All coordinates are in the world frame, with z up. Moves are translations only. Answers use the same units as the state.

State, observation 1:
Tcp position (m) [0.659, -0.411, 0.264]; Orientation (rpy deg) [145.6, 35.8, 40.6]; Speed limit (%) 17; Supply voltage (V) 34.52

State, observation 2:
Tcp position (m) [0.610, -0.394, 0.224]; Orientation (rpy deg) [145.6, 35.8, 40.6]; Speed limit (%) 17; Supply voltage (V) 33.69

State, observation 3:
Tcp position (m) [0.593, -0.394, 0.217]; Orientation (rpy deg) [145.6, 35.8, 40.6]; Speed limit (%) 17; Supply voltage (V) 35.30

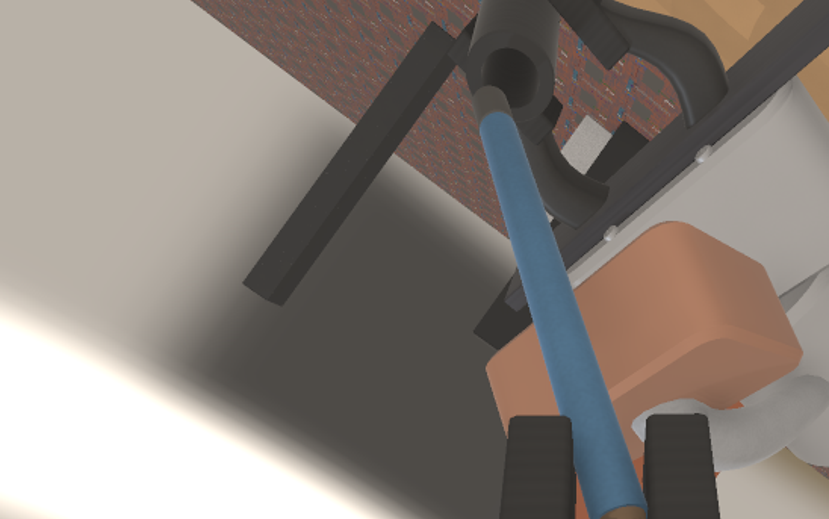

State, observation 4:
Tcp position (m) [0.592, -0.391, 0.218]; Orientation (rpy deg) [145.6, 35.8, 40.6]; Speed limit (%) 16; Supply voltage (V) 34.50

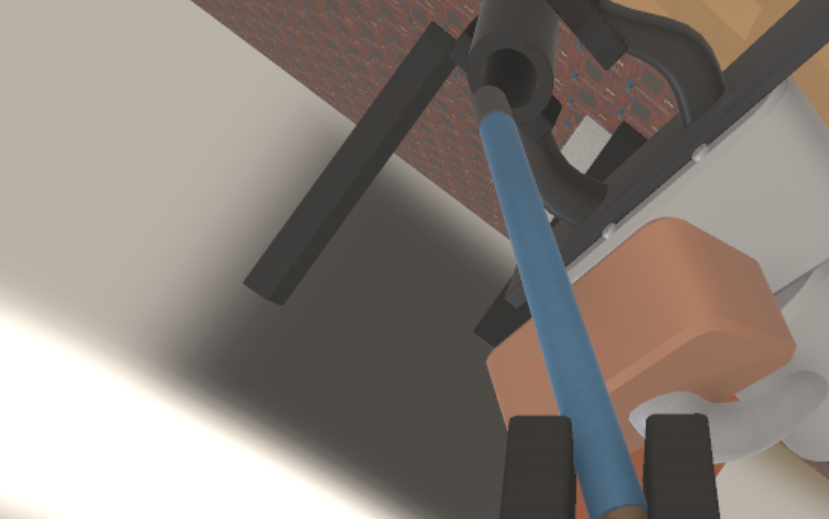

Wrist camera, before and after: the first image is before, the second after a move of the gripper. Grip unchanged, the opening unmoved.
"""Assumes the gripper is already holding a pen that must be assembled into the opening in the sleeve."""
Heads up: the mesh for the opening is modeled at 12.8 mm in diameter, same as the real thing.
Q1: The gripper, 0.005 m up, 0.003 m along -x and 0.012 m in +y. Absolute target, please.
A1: [0.589, -0.379, 0.223]

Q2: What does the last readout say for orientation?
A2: [145.6, 35.8, 40.6]
